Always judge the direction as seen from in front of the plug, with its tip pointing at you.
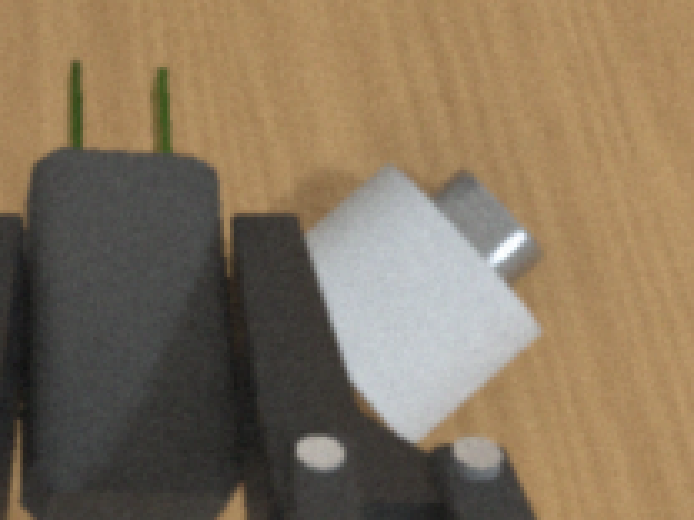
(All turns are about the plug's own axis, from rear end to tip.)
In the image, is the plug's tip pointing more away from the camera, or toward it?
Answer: Away
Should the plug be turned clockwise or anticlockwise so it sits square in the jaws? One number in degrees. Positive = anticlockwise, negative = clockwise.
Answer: -9.1
